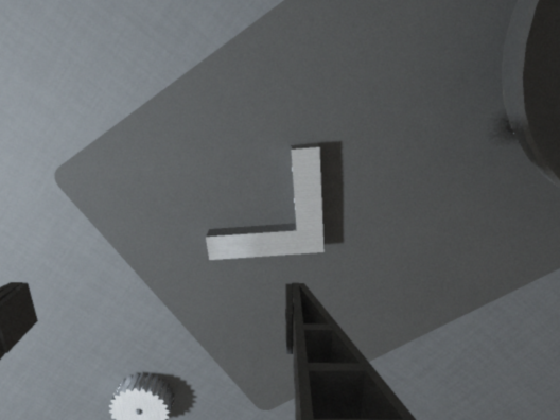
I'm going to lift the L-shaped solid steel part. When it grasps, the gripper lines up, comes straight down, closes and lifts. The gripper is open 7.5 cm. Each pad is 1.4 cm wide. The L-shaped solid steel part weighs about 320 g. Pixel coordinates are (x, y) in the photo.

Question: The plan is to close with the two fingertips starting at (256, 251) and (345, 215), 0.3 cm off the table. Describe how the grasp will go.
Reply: A finger hits the L-shaped solid steel part on the way in.
